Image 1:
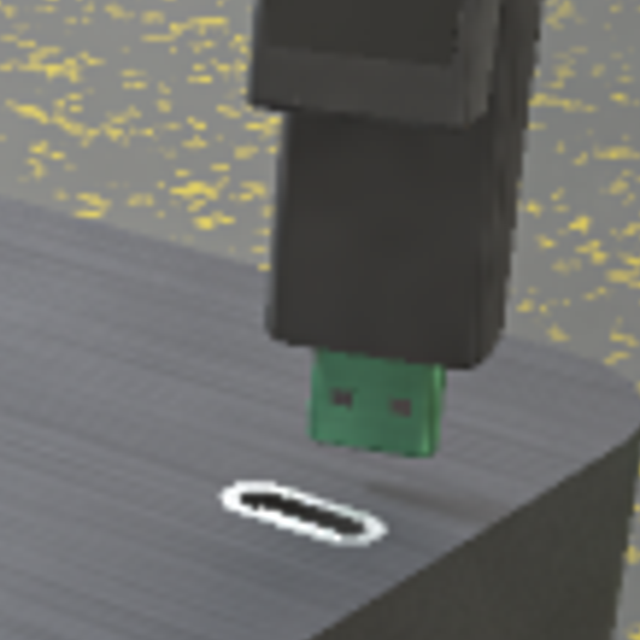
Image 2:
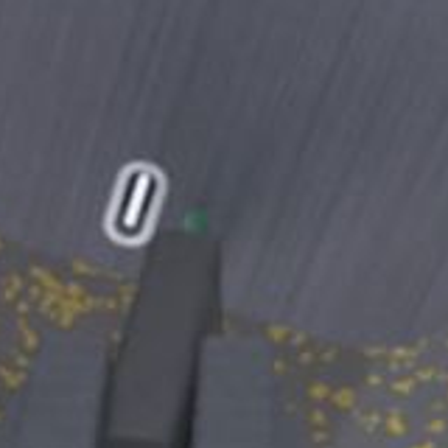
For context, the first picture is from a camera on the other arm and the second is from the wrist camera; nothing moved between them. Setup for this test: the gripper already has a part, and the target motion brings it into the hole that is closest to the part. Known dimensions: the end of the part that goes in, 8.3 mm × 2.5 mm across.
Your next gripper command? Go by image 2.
Twist the part 16.6 deg clockwise, as seen from its back end. Move the part 7.2 mm left and 0.6 mm towards the camera. Then slide it straight in.
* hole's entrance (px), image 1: (301, 513)
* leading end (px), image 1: (371, 445)
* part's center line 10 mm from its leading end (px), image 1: (386, 293)
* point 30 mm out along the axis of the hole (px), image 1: (350, 32)
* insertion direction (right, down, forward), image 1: [-0.01, 0.88, 0.48]
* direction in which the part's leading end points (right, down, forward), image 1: [0.00, 0.88, 0.47]
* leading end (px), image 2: (197, 242)
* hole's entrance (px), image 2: (135, 204)
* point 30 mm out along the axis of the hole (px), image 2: (67, 412)
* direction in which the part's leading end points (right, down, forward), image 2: [0.11, -0.48, 0.87]
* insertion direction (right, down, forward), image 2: [0.12, -0.49, 0.86]
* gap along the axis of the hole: 2.4 mm
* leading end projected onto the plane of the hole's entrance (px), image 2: (201, 228)
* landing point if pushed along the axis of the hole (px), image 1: (367, 479)

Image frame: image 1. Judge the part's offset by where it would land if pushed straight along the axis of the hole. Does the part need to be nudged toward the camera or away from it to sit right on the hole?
Toward it

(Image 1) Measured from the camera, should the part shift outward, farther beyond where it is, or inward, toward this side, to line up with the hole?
Inward

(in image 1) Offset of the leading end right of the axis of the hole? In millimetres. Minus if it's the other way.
3.8

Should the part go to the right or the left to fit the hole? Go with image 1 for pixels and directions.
It should go to the left.
